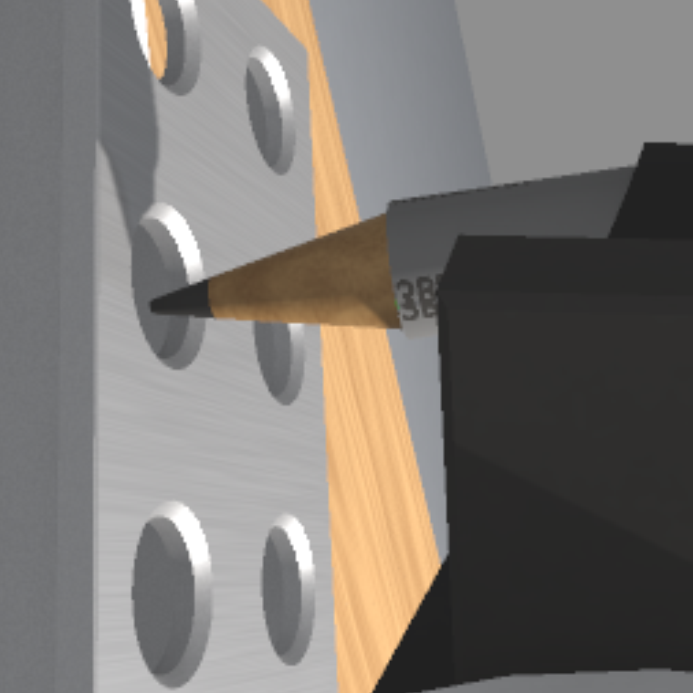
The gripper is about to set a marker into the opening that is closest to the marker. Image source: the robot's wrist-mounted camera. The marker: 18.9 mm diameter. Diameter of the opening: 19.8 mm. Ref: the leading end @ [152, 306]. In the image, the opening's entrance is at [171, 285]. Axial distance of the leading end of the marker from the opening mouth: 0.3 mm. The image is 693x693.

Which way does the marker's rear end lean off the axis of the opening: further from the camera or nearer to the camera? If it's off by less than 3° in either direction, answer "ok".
further
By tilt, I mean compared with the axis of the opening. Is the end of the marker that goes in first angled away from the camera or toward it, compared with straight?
toward
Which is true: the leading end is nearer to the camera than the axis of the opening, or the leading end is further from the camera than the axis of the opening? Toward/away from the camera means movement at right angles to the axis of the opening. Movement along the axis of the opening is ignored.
nearer
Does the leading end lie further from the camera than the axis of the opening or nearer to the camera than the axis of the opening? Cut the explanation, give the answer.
nearer
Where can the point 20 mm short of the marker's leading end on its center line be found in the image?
[302, 284]
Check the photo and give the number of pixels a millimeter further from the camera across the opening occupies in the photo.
3.1
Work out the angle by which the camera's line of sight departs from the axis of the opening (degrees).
66.0
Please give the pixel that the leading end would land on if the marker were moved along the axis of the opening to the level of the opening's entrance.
[150, 307]
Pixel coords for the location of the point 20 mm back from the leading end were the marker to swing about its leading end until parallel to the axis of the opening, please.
[297, 285]
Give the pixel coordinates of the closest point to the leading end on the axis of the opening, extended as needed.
[172, 285]
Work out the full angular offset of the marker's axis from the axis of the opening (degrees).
7.2
